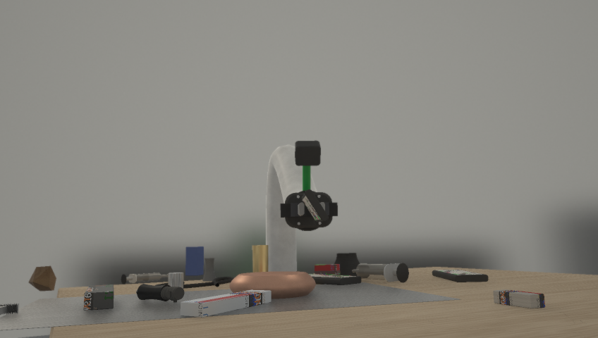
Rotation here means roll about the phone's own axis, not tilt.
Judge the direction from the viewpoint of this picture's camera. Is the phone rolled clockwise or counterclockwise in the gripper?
counterclockwise
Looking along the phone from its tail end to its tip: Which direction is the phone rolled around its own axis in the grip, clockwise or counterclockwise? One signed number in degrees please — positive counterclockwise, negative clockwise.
-31
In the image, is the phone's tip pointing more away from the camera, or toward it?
toward
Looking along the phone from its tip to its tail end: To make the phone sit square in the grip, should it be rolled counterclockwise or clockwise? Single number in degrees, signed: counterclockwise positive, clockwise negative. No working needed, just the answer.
-31
